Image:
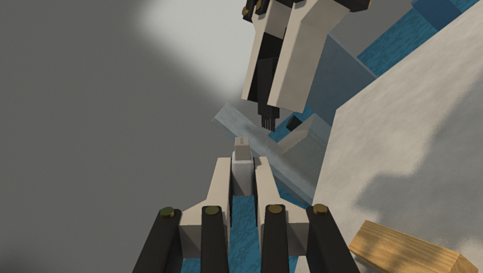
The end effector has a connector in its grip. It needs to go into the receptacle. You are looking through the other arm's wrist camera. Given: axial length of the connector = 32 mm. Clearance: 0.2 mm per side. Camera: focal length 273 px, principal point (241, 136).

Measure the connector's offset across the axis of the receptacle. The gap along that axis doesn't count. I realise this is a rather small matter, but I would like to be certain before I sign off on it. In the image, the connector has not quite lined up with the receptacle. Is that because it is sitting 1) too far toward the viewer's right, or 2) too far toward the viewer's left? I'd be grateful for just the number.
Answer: 1
